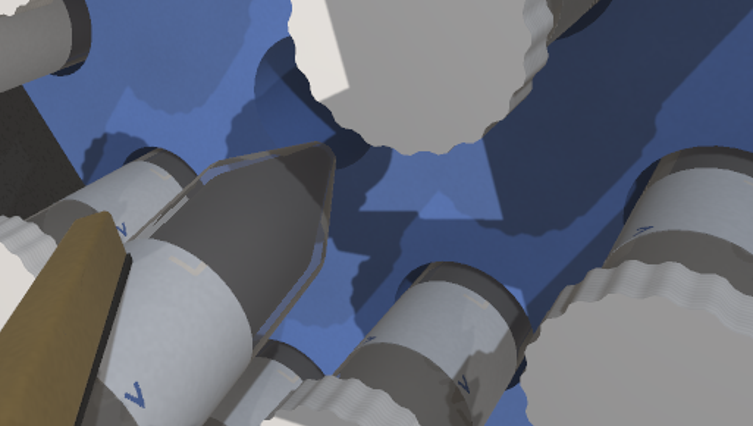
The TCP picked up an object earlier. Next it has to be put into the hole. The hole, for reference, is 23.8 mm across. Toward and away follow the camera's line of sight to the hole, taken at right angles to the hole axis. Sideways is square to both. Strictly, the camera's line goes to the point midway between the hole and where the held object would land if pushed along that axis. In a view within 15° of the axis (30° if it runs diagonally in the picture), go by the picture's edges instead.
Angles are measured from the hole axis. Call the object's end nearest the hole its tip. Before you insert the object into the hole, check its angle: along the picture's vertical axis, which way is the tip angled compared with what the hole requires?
Up
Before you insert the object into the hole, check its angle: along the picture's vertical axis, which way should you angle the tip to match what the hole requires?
Down
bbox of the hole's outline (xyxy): [254, 33, 379, 170]
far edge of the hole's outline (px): (268, 134)
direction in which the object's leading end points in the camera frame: [0.51, -0.44, 0.74]
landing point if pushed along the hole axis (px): (360, 127)
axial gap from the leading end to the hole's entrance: 13.2 mm
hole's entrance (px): (313, 103)
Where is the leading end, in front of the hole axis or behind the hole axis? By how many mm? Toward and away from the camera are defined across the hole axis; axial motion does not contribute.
in front, 5.1 mm
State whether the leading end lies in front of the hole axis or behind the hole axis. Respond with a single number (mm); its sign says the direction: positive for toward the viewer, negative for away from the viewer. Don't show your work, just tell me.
5.1
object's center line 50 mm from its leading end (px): (109, 386)
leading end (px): (320, 156)
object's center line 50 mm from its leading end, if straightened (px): (86, 323)
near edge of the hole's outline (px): (364, 68)
